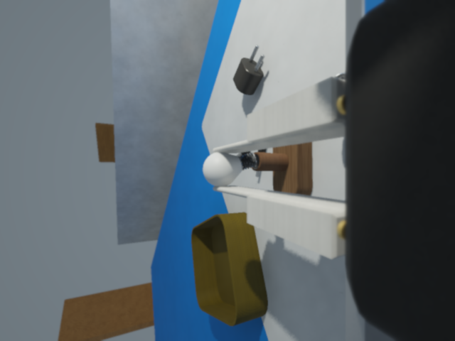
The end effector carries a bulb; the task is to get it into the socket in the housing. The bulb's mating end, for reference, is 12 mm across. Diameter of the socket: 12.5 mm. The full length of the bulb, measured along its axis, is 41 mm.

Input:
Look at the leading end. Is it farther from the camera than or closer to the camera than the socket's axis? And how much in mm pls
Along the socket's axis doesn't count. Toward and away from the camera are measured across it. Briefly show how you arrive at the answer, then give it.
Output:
Leading end at [254, 159], socket at [255, 161]
Gap along the axis ≈ 4.2 mm
Pushed straight in, it lands at [258, 159]
Its miss has a component of 3.5 px closer to the camera
Scale that way ≈ 0.69 px/mm
Offset = 3.5 / 0.69 = 5.1 mm
Answer: closer, 5.1 mm

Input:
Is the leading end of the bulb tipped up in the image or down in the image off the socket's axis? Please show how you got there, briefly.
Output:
Leading end at [254, 159]
30 mm back along its center line: [217, 170]
If it were straight, that would be at [218, 157]
The difference has a component of 13.0 px down in the image
At about 1.35 px/mm, that's 13.0 / 1.35 = 9.6 mm
Its back end leans asin(9.6 / 30) = 19° that way, so its leading end points up in the image
Answer: up

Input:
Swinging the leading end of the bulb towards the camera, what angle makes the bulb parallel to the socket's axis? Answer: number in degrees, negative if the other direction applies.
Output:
-19
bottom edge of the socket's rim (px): [254, 169]
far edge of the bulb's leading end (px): [252, 158]
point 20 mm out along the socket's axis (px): [233, 160]
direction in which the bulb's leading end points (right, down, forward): [0.95, -0.29, 0.10]
